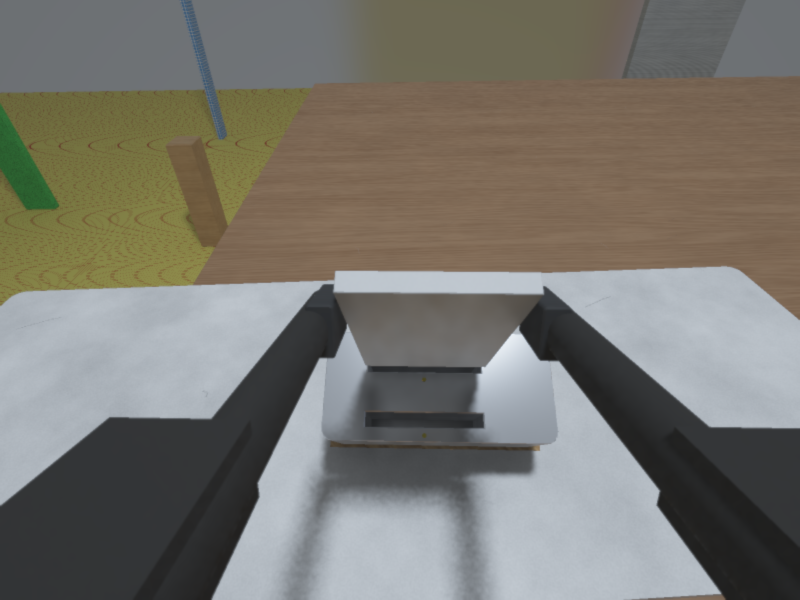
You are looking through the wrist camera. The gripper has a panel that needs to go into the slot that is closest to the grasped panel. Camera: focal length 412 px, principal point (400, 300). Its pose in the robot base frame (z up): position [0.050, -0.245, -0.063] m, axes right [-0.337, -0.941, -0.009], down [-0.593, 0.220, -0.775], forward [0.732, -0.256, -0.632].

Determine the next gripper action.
It's lined up and straight, so guide it straight in.
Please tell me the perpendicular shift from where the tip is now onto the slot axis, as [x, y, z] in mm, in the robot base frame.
[0.0, 0.1, 0.0]
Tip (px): (425, 359)
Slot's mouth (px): (424, 365)
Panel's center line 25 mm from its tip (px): (427, 344)
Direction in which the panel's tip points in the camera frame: [0.02, 0.37, 0.93]
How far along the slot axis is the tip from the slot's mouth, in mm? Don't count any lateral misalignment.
Hard to tell when looking along the axis: probably 0 to 16 mm. A side view would settle it.
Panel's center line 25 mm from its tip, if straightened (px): (427, 344)
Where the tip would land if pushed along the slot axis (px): (424, 365)
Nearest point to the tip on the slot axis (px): (424, 359)
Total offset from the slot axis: 0.1 mm
